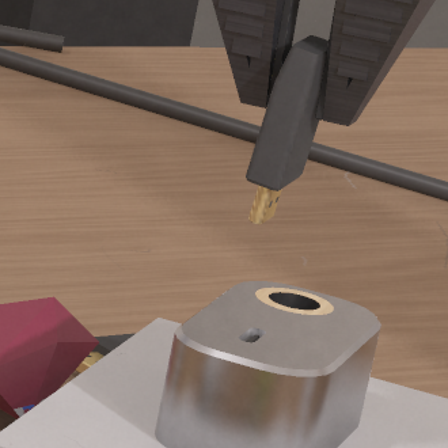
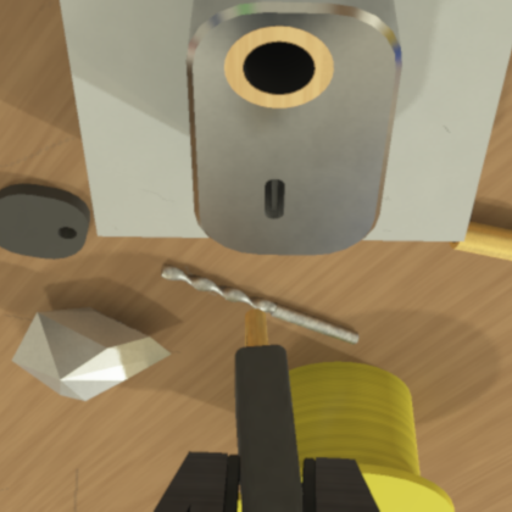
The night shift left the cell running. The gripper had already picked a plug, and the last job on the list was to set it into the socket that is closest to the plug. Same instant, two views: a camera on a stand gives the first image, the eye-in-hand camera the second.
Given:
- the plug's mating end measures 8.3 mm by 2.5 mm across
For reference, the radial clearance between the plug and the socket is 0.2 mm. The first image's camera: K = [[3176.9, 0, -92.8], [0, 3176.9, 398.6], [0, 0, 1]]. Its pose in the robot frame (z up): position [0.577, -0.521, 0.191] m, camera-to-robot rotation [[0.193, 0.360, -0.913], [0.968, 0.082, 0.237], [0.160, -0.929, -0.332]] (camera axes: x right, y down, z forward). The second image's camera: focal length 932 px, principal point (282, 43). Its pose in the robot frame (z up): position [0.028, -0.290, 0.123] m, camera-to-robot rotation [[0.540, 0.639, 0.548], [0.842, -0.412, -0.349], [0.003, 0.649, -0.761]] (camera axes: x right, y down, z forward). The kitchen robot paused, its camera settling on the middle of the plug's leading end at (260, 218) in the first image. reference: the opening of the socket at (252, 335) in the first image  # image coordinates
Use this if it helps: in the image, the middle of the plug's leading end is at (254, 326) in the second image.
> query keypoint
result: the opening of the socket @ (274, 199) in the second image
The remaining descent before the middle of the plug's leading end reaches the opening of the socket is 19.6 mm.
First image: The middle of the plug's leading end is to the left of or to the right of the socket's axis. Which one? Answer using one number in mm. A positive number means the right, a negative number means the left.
-2.5

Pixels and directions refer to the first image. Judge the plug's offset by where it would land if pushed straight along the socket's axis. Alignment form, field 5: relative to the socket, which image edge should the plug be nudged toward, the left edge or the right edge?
Right edge

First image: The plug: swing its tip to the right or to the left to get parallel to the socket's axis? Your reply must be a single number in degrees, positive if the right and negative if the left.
5

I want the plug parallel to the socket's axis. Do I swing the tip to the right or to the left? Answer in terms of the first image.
right

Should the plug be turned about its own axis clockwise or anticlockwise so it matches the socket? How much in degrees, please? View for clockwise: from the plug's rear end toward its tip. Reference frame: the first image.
0°
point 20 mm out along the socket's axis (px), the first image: (276, 218)
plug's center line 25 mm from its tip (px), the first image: (306, 72)
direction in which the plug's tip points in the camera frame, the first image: [-0.25, 0.90, 0.36]
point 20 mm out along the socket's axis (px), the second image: (273, 324)
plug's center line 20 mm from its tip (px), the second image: (269, 487)
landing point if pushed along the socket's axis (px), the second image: (257, 204)
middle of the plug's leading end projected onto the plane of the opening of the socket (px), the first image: (236, 332)

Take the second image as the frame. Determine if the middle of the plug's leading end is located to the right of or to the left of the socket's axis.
left

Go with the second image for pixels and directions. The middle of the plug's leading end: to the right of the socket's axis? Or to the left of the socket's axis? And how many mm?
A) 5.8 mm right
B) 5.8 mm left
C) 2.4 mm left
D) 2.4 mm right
C
